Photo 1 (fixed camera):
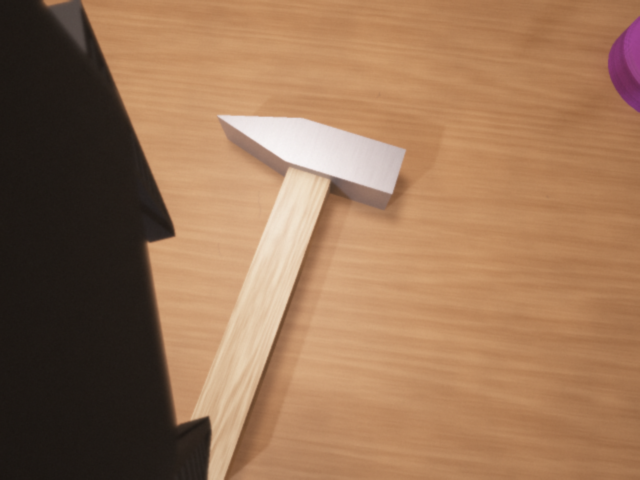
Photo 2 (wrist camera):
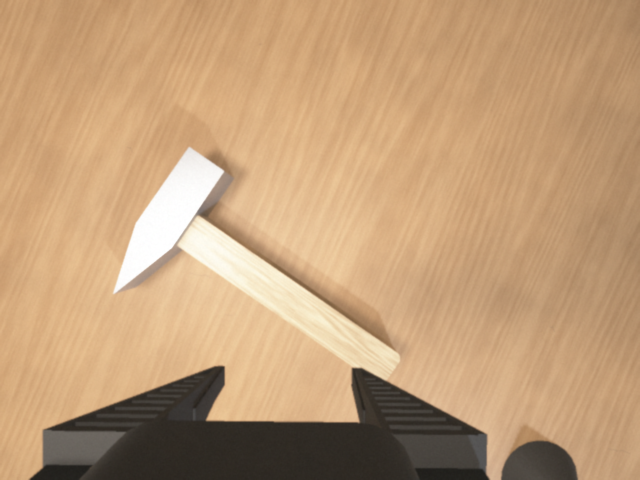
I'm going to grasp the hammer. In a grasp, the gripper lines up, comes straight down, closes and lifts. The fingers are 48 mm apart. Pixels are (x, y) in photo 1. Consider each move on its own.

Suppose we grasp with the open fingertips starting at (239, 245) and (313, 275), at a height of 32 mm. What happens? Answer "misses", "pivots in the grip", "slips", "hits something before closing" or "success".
misses

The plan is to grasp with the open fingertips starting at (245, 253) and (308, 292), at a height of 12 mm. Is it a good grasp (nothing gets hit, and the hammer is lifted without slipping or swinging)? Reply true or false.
false
